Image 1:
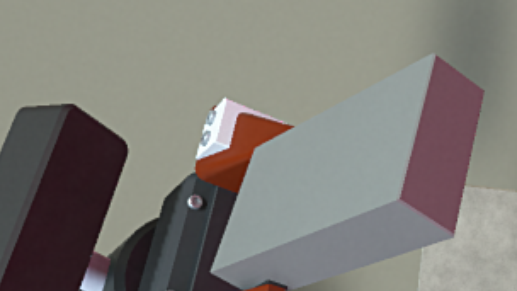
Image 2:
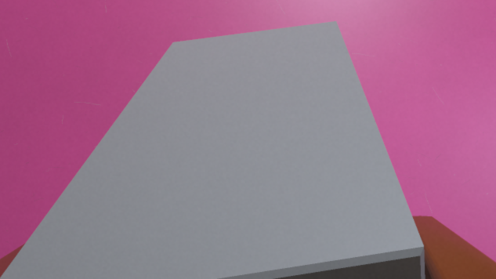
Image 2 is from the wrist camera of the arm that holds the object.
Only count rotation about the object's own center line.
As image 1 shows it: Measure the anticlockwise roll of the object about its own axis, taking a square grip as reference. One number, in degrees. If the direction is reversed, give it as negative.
-6
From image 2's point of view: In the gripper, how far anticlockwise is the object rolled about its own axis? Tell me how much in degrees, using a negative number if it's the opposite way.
+6
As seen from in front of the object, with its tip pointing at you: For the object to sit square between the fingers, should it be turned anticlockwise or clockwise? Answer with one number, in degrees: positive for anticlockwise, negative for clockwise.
+6
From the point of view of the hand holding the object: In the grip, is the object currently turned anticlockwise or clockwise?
Anticlockwise
